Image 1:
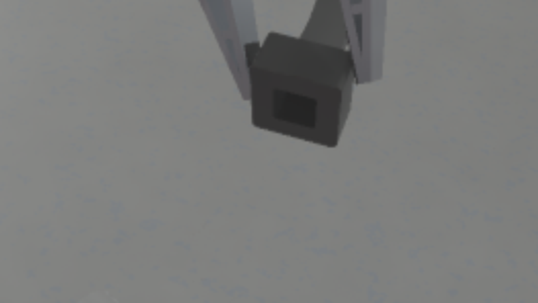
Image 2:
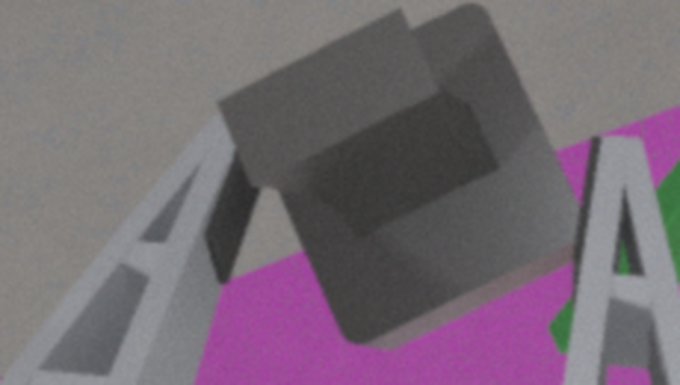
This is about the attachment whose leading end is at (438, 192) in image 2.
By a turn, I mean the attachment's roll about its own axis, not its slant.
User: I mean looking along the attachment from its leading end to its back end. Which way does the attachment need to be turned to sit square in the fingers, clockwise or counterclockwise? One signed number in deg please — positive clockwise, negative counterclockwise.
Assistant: -30
